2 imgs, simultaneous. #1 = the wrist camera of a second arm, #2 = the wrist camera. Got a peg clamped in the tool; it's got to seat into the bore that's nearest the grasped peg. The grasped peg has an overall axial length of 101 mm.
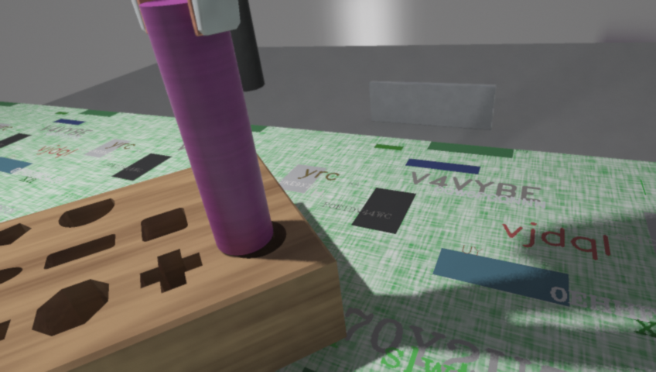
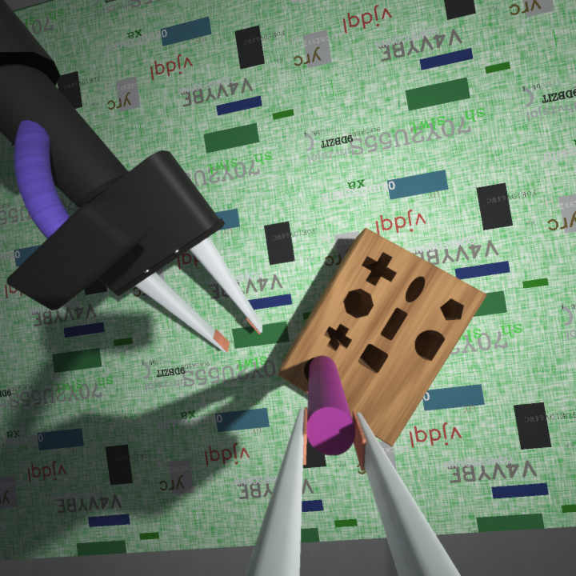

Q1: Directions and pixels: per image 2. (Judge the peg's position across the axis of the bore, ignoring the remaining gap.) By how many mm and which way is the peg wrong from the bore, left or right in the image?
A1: 5 mm right

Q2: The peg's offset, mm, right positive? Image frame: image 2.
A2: 5 mm

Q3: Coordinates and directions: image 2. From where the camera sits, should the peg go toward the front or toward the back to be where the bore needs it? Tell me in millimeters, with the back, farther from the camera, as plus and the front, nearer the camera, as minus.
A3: +2 mm

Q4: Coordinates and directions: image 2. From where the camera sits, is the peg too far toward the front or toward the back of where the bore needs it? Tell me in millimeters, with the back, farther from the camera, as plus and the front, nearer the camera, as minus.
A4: -2 mm

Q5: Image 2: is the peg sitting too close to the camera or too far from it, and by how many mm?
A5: too close to the camera, 2 mm
